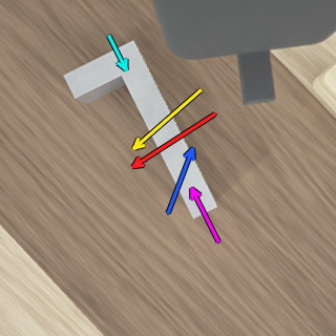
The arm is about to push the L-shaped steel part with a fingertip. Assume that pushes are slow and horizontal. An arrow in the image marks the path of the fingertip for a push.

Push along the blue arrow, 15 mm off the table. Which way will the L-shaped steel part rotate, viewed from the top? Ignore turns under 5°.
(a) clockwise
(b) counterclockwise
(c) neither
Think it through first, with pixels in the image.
The push goes from (168, 212) to (192, 149).
In the image, it goes mostly up.
The center of mass is at (150, 118).
The push's line passes right of the center of mass.
Pushing up, right of the center of mass, turns it counterclockwise.
Answer: b
